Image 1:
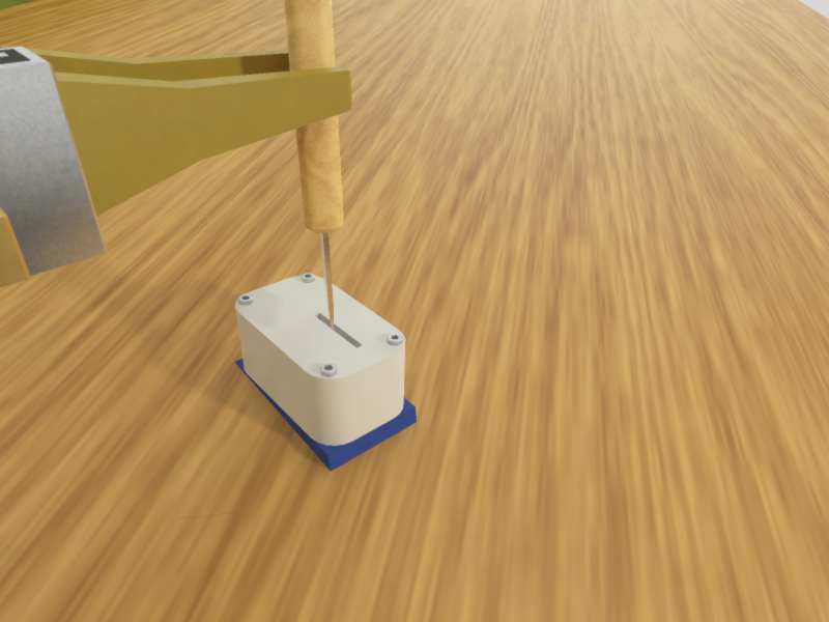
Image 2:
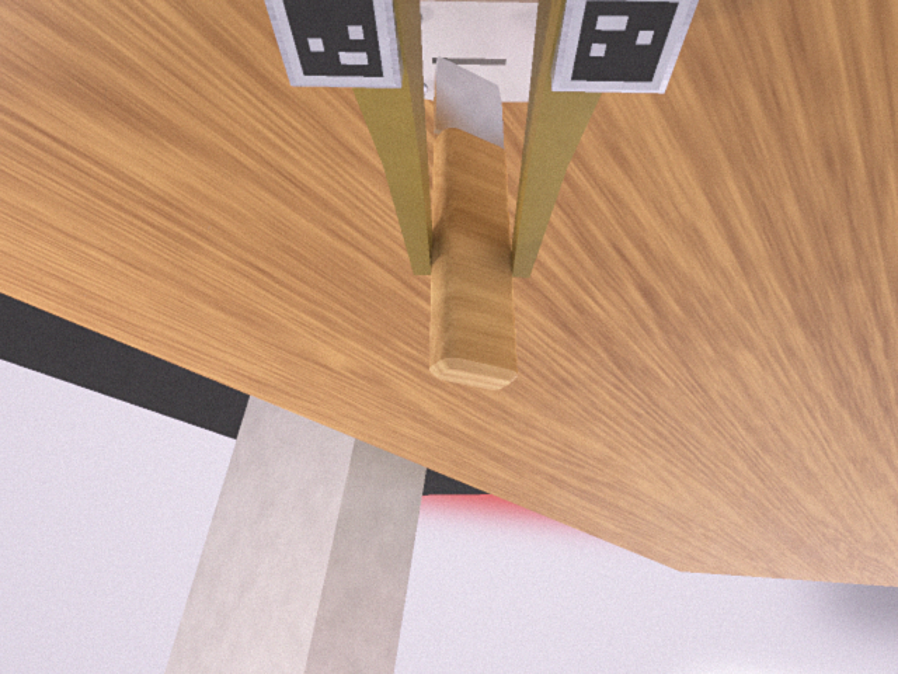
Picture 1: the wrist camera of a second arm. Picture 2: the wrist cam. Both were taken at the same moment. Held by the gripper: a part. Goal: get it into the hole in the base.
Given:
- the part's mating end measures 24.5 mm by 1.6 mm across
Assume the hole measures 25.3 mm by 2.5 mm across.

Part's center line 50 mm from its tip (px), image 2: (470, 190)

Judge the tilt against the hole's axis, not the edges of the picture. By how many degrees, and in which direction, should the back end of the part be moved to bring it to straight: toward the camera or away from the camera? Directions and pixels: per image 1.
2°, toward the camera

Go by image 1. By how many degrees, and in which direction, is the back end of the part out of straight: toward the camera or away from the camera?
2°, away from the camera

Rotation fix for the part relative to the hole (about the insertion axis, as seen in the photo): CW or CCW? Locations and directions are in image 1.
CCW

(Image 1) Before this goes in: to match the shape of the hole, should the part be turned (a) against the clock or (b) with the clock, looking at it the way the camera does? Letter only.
a
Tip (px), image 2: (468, 71)
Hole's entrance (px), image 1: (337, 329)
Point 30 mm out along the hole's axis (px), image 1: (334, 251)
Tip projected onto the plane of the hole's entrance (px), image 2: (469, 54)
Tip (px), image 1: (329, 311)

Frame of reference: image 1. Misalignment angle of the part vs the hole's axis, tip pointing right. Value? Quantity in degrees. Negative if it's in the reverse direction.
+1

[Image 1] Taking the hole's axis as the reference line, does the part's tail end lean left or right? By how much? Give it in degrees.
Left, 1°

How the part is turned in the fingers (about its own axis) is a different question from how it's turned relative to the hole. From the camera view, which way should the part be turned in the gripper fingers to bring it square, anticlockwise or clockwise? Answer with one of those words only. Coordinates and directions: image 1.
anticlockwise
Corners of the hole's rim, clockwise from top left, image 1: (314, 315), (319, 312), (362, 345), (356, 348)
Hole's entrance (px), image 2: (468, 61)

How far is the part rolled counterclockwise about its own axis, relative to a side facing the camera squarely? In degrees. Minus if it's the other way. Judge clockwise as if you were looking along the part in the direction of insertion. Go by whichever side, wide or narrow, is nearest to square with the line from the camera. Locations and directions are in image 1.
+2
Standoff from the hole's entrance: 8.4 mm
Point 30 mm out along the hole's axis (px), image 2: (466, 126)

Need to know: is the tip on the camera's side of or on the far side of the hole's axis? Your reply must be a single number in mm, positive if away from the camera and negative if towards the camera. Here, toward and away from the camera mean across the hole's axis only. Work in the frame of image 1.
-1.5
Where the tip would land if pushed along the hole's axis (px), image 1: (330, 332)

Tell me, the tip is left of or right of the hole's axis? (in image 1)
Left

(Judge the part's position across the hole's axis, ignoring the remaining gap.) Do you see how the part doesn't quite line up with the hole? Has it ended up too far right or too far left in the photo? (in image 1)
It's ended up too far left.
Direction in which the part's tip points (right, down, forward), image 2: [-0.01, -0.90, 0.43]
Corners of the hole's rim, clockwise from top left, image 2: (431, 57), (506, 59), (505, 65), (432, 64)
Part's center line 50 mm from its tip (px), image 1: (318, 165)

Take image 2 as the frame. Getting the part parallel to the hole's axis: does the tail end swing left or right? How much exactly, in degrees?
Left, 2°

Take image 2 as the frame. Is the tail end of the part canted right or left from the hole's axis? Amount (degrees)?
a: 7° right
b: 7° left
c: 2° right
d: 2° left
c
